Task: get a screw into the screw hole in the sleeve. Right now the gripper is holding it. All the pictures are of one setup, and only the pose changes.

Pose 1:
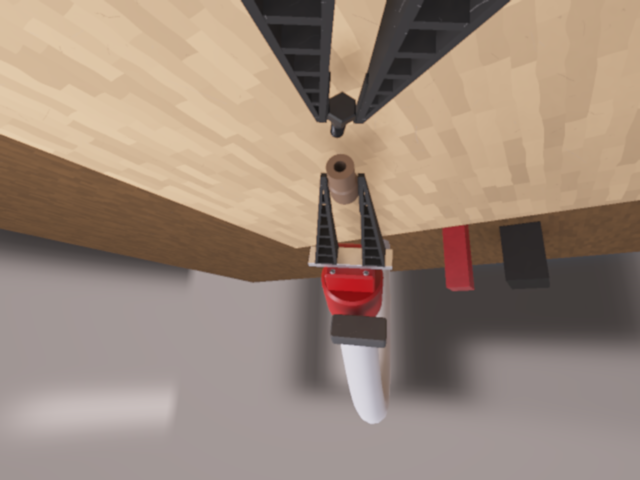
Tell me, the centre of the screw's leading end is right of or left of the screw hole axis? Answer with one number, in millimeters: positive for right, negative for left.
2.5
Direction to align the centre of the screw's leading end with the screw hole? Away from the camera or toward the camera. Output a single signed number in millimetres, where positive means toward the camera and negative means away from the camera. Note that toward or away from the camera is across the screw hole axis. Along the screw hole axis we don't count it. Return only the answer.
-7.6
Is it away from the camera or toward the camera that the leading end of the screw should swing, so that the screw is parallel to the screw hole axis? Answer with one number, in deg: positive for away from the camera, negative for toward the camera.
-18
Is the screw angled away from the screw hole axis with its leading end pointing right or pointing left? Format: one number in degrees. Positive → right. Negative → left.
-6

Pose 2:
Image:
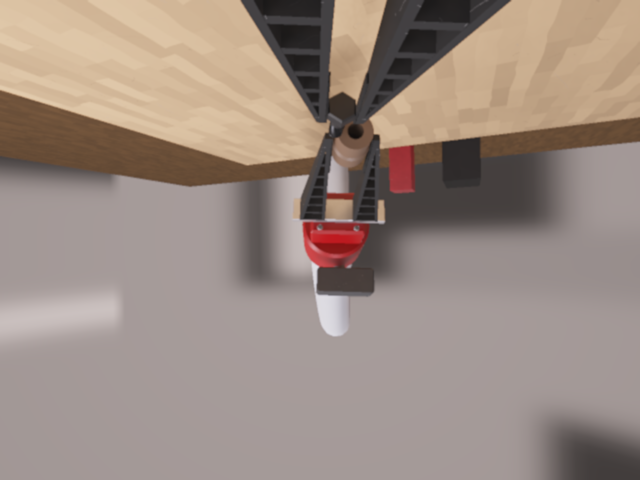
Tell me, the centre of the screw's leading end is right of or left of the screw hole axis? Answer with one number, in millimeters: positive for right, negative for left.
-10.7
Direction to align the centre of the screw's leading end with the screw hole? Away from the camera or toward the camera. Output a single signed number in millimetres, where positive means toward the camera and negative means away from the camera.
-3.4
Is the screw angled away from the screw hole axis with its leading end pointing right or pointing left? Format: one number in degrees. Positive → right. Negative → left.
-2

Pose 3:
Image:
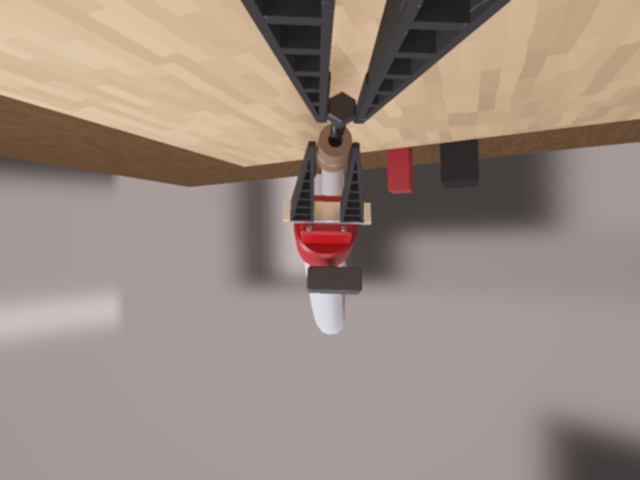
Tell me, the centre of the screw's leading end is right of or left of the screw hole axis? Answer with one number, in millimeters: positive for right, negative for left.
0.0
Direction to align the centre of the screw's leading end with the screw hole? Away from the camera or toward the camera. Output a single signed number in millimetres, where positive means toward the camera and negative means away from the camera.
0.0
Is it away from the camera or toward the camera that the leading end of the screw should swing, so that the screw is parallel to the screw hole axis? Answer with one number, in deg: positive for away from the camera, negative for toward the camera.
0
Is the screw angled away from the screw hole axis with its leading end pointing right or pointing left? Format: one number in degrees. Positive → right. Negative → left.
0

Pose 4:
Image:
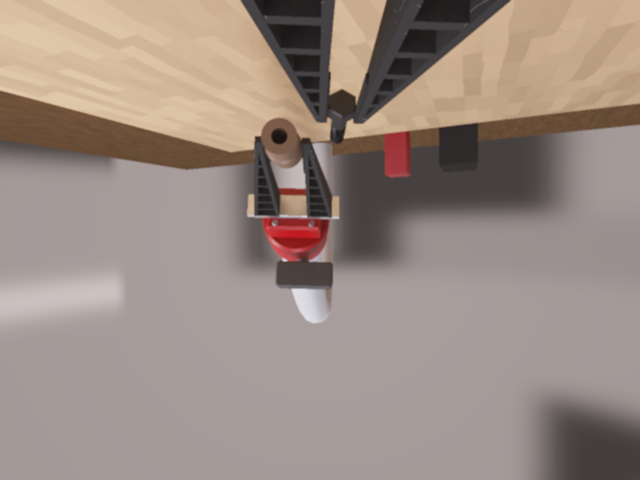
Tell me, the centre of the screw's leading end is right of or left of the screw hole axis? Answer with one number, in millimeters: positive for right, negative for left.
31.7
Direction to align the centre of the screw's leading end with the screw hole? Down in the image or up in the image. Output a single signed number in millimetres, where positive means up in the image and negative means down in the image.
1.2
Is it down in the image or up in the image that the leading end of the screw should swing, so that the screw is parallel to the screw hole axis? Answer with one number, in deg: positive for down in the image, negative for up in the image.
-11
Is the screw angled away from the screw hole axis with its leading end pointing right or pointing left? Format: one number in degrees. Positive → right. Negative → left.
-1

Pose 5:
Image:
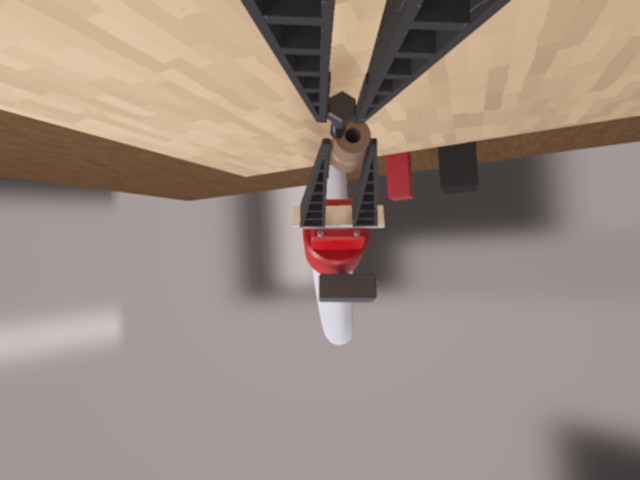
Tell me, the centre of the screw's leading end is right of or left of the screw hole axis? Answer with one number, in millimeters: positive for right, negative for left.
-8.8
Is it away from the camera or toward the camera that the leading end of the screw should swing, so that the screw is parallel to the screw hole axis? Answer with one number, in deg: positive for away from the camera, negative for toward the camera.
0
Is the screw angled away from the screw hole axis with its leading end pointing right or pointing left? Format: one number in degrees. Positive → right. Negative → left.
0

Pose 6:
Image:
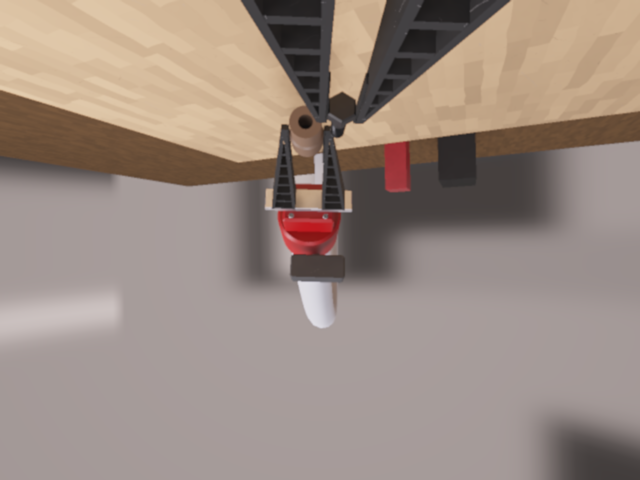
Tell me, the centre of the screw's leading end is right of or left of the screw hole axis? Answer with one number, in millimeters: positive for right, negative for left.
18.5
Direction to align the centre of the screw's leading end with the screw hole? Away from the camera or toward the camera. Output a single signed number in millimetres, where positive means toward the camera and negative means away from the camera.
-12.0
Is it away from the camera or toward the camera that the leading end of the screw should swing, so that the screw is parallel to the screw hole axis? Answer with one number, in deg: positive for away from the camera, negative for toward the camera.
0
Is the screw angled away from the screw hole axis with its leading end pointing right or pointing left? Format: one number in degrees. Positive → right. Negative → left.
0

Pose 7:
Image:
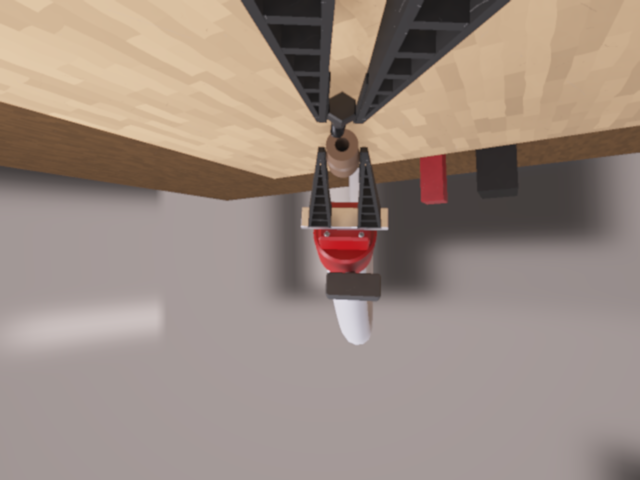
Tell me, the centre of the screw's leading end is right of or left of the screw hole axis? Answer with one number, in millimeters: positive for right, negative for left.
-2.1
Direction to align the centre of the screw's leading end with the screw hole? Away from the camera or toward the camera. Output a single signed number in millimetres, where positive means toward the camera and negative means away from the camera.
0.3
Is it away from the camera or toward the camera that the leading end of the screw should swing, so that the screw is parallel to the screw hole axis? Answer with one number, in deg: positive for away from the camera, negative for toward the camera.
-3
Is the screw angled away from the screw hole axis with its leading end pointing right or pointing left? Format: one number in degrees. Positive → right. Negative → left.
-5

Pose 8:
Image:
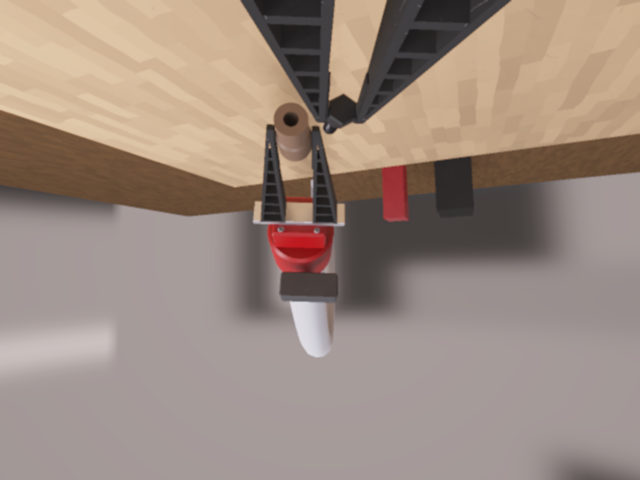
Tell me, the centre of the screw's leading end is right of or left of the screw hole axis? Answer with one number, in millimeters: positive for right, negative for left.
21.5
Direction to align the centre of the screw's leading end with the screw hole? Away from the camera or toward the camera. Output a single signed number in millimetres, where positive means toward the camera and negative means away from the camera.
-9.9
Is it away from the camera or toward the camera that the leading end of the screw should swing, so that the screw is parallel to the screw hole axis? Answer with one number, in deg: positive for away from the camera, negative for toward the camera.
-10
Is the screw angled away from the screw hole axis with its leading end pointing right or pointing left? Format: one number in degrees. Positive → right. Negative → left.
-7
